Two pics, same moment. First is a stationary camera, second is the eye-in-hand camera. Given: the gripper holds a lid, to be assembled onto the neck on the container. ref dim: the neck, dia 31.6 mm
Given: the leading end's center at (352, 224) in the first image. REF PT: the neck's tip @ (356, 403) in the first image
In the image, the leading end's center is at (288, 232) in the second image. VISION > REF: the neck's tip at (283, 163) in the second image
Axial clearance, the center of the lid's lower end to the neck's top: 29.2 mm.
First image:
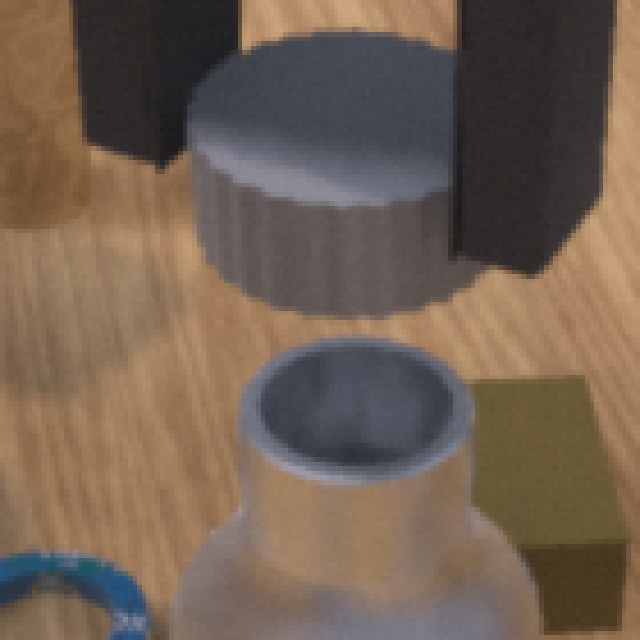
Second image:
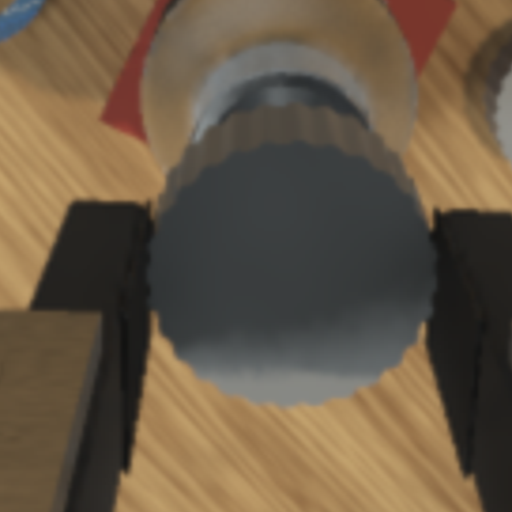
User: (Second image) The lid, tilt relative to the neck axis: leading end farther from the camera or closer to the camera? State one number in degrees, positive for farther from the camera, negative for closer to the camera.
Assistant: -2
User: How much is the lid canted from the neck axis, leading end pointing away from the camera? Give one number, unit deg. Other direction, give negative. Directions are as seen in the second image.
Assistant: -2
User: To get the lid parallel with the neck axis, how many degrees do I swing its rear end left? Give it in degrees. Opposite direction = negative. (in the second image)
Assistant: 0
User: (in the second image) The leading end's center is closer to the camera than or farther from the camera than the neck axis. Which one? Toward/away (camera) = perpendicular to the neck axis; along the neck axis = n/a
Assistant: Farther
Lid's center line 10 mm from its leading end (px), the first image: (350, 157)
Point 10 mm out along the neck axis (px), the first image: (356, 344)
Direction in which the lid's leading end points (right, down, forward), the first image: [-0.07, 0.73, 0.68]
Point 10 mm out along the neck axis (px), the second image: (285, 182)
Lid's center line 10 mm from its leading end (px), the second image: (290, 260)
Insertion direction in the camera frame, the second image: [-0.07, -0.21, 0.97]
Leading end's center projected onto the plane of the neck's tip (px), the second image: (284, 169)
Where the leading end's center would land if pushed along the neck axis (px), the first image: (353, 408)
